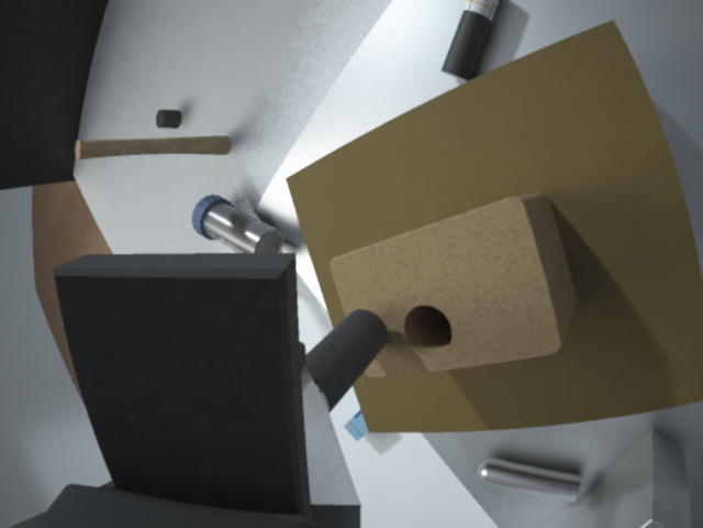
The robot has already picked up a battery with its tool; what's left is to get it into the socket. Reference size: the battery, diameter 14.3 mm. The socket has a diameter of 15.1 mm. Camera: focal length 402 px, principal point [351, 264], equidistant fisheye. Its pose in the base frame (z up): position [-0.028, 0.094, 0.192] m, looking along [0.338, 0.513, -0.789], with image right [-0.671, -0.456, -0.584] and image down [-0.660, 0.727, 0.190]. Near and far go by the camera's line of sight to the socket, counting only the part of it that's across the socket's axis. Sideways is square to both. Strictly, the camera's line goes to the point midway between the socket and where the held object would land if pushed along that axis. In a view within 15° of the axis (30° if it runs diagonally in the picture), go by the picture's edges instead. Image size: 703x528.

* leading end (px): [367, 329]
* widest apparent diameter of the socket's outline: 53 px
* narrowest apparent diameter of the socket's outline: 45 px
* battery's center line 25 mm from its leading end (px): [322, 378]
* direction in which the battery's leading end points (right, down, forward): [0.48, -0.36, 0.80]
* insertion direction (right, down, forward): [0.58, -0.19, 0.79]
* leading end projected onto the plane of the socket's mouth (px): [374, 325]
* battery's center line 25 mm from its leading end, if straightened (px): [311, 361]

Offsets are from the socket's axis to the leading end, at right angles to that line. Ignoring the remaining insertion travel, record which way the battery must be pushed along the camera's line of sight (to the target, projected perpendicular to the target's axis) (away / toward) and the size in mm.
Toward, 15.1 mm

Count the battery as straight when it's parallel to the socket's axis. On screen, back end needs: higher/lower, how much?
Higher, 12°

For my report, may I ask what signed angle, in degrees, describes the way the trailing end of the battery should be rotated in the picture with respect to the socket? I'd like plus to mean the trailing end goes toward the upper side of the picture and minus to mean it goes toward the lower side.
+12°

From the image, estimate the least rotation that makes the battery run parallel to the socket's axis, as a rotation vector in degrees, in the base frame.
[4, 11, 0]

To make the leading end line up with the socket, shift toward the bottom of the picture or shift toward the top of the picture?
down

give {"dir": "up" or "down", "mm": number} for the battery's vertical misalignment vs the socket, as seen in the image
{"dir": "up", "mm": 9.8}

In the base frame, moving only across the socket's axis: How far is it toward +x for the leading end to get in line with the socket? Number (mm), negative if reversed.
-13.3
